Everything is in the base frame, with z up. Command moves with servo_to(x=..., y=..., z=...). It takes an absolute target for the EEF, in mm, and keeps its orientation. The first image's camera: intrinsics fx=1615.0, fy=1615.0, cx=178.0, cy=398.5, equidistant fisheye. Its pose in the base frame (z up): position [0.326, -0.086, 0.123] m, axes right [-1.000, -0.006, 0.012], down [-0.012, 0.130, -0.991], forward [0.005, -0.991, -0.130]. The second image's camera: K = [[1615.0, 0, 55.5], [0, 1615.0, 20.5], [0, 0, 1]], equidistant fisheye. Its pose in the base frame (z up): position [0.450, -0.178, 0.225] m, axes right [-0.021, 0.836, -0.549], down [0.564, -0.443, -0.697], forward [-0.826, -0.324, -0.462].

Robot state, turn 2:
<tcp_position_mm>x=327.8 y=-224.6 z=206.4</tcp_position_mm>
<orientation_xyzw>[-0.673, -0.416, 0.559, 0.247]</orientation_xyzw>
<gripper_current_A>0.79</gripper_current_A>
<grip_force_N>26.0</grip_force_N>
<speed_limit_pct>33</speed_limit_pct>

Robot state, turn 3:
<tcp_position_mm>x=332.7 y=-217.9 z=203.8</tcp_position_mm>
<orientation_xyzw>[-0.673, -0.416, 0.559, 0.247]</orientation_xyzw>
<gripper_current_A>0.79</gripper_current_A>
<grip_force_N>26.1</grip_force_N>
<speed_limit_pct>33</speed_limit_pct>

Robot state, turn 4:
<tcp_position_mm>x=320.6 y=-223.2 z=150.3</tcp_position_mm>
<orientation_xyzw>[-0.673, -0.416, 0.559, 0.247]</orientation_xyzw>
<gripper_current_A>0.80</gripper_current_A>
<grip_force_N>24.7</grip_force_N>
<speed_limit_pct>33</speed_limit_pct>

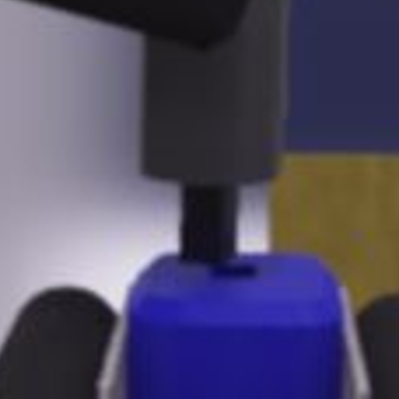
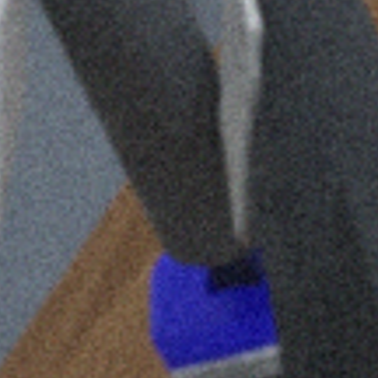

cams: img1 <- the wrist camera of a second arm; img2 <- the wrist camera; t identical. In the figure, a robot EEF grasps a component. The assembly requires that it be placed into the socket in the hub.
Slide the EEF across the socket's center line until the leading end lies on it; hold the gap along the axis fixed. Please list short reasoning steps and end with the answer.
Now at x=320.6 y=-223.2 z=150.3
Move by x=-2.2 y=-1.9 z=0.3
x: 320.6 - 2.2 = 318.4
y: -223.2 - 1.9 = -225.1
z: 150.3 + 0.3 = 150.6
So: servo_to(x=318.4, y=-225.1, z=150.6)
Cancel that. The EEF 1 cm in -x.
servo_to(x=310.6, y=-223.2, z=150.3)
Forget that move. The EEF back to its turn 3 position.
servo_to(x=332.7, y=-217.9, z=203.8)
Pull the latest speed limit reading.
33%
